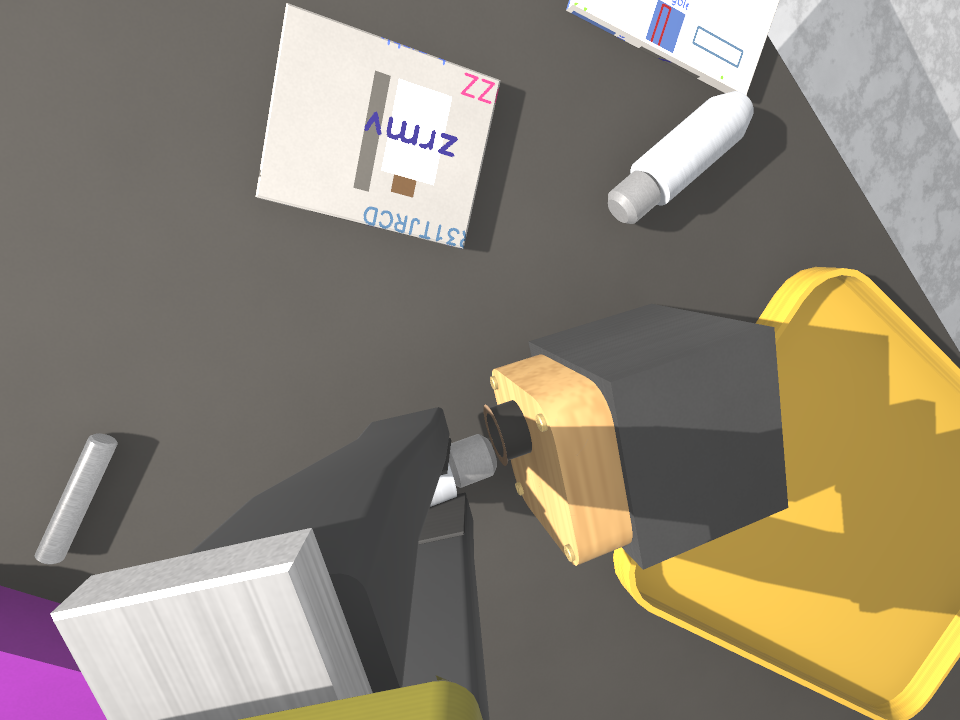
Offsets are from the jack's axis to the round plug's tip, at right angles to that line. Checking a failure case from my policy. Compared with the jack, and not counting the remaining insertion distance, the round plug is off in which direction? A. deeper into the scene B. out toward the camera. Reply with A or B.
A

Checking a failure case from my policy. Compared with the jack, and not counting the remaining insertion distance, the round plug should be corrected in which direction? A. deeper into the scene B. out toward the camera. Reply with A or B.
B

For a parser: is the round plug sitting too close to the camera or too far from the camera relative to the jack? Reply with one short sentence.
It is too far from the camera.

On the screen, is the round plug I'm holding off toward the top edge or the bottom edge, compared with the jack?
bottom
